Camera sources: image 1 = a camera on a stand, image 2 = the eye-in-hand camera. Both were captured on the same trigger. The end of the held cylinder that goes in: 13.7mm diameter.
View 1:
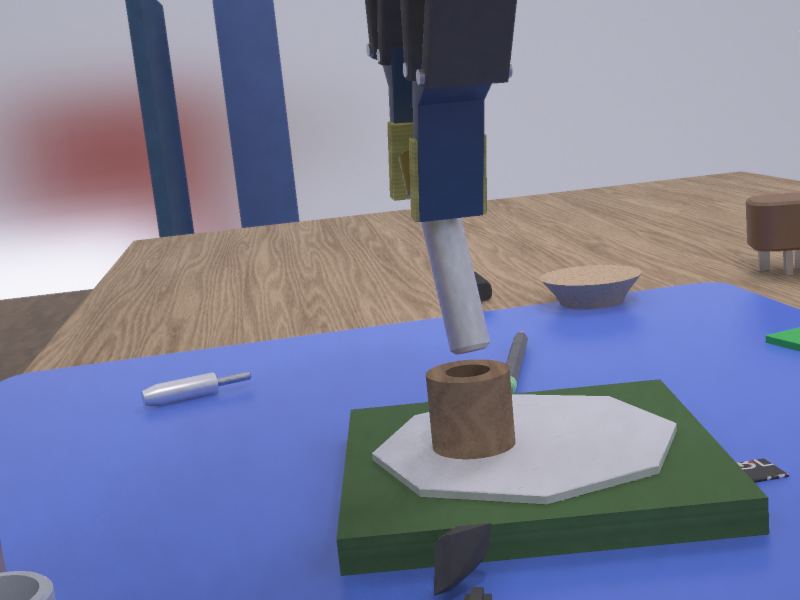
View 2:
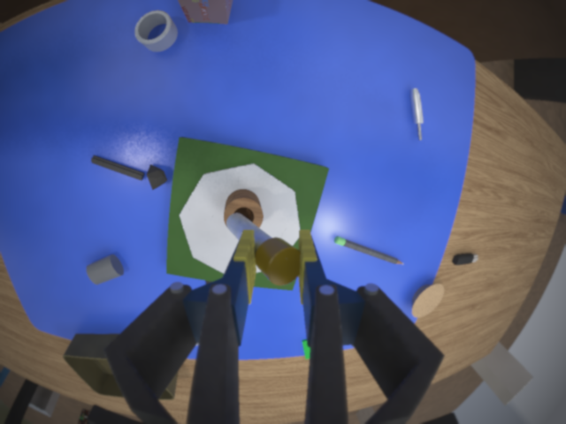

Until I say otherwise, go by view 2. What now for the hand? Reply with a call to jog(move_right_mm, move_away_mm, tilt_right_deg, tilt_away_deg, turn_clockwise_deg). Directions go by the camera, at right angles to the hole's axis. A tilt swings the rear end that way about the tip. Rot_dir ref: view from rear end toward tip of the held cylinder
jog(5.8, -0.4, -19, 4, 0)
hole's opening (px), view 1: (467, 370)
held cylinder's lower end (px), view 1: (471, 351)
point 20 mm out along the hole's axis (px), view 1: (462, 313)
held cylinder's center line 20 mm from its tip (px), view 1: (457, 293)
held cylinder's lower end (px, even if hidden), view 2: (235, 222)
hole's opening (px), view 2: (243, 217)
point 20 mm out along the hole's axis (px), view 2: (244, 228)
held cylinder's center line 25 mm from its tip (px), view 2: (248, 234)
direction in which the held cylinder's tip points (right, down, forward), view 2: [-0.49, -0.25, 0.84]
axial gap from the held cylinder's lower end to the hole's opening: 8 mm
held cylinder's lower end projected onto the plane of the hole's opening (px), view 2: (235, 217)
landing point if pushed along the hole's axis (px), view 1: (473, 374)
